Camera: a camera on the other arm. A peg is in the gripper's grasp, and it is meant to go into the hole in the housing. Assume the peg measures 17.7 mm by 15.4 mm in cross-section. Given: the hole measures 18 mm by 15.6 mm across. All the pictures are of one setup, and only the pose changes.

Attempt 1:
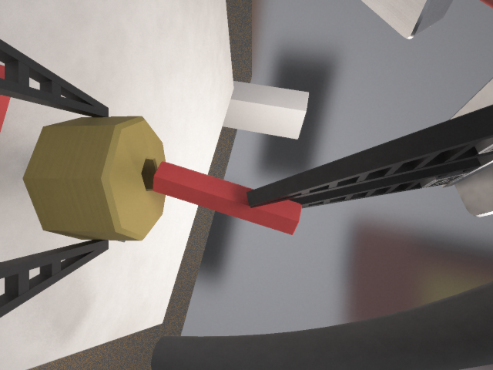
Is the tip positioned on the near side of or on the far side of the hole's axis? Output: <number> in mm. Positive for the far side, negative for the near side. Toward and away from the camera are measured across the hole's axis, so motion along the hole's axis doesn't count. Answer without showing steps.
-2
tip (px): x=160, y=176
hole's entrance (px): x=150, y=173
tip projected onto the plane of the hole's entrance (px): x=149, y=176

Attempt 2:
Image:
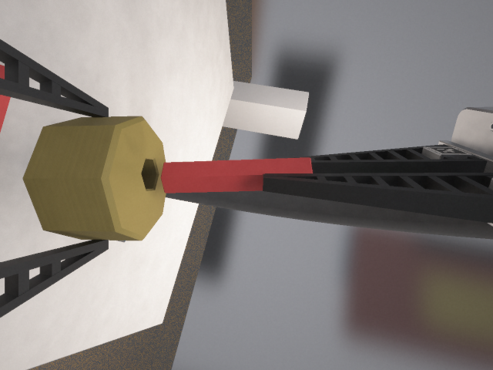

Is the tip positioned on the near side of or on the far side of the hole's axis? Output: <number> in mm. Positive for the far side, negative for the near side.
0
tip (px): x=167, y=177
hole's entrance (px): x=150, y=173
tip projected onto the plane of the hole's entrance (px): x=150, y=177

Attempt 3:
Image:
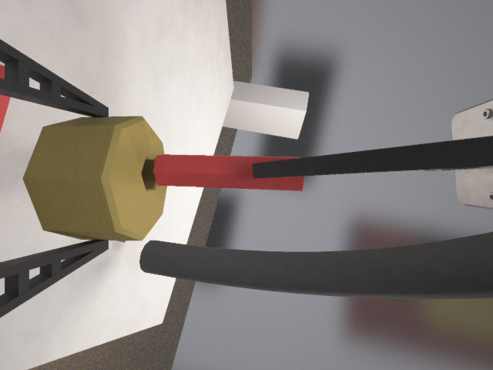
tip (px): x=160, y=169
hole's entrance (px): x=150, y=173
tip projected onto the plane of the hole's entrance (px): x=150, y=169

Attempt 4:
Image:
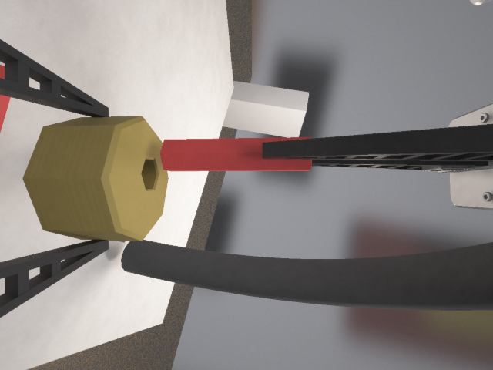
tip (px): x=166, y=155
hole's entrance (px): x=150, y=173
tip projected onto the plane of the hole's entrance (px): x=150, y=155

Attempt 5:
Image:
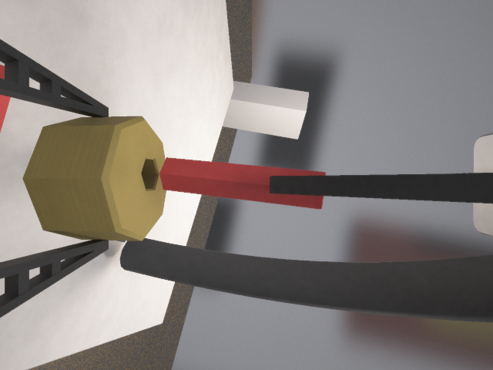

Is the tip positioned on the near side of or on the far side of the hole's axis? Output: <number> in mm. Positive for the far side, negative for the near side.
-8
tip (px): x=168, y=173
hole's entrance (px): x=150, y=173
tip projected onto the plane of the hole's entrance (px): x=143, y=173

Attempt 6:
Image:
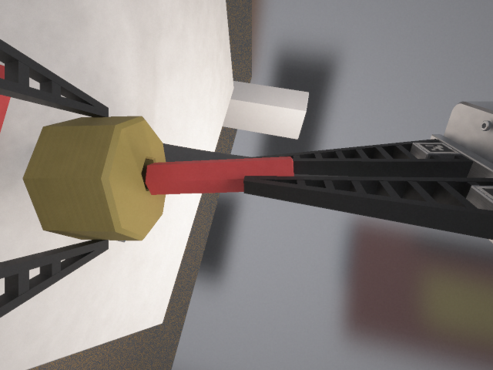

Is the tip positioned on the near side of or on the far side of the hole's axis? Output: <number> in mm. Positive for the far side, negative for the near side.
+1
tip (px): x=152, y=178
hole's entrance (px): x=150, y=173
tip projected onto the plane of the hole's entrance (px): x=151, y=178

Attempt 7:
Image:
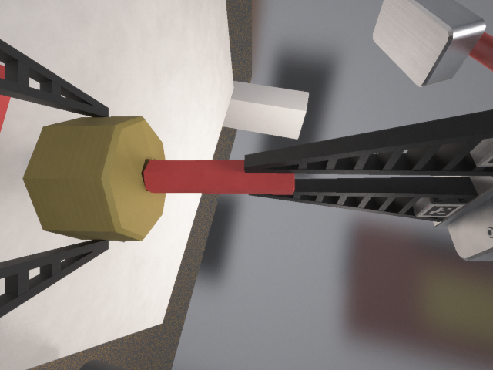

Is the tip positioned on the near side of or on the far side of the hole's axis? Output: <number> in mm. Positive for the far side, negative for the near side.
-1
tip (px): x=150, y=177
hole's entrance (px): x=150, y=173
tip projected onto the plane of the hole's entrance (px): x=149, y=177
